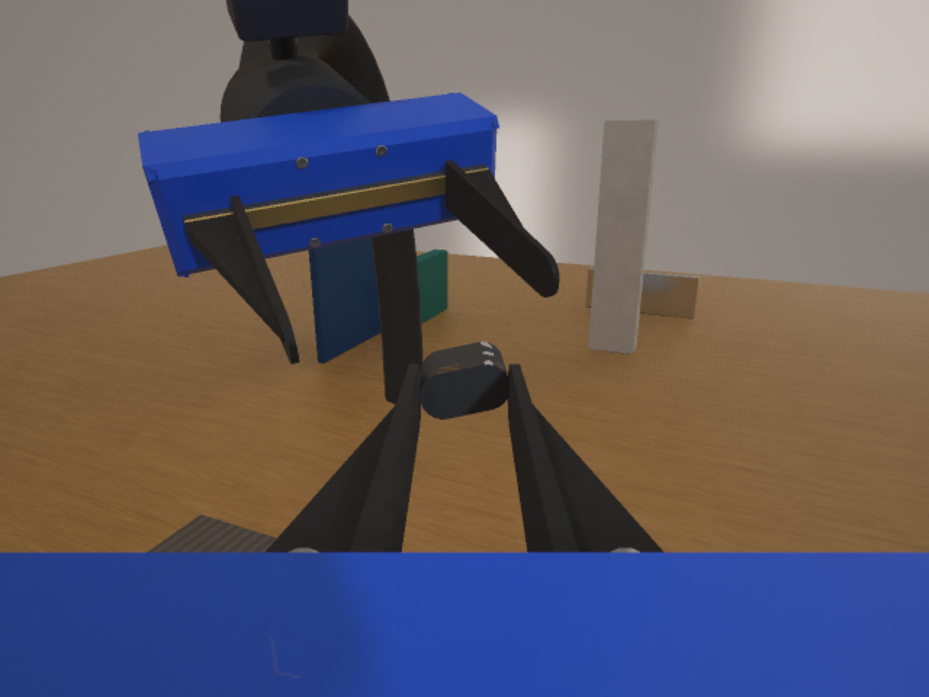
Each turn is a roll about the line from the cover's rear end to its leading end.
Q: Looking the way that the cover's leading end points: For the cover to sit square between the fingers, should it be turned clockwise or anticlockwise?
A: Clockwise
